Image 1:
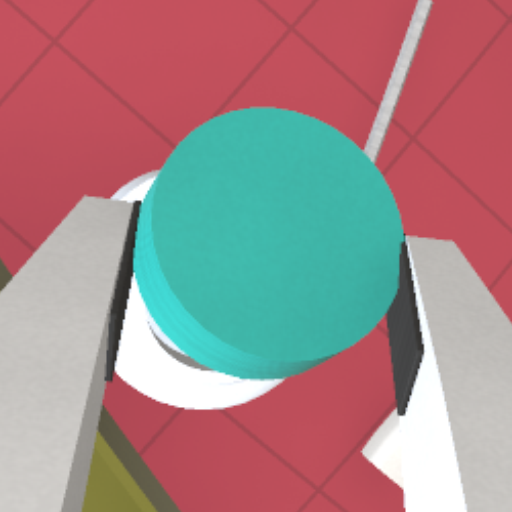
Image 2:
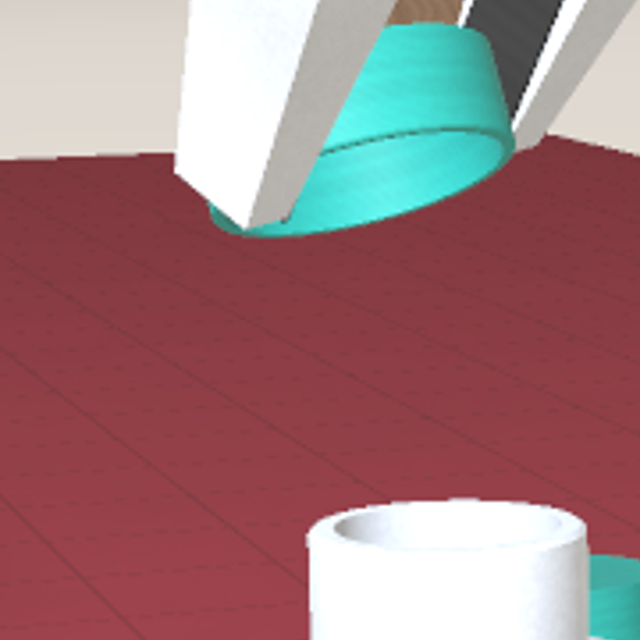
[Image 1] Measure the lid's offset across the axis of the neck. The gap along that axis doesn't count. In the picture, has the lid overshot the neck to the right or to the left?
It has overshot to the right.

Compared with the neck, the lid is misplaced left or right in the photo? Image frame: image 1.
Right

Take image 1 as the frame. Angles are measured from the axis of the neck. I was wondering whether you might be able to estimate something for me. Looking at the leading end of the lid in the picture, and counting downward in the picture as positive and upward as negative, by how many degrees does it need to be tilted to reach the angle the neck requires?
-22°

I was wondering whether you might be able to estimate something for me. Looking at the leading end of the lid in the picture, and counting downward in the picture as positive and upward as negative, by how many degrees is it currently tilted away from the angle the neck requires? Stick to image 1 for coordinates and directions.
+22°

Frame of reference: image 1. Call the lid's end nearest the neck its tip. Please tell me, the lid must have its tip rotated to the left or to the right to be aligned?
To the right.

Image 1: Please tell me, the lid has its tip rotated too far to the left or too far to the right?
Too far to the left.

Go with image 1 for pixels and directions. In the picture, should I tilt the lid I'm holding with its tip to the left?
No

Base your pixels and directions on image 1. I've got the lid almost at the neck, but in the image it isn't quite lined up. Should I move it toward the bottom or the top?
bottom

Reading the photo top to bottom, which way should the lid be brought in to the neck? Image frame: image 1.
Toward the bottom

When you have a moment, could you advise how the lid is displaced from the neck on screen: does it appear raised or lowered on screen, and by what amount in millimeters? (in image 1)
Raised, 9.9 mm
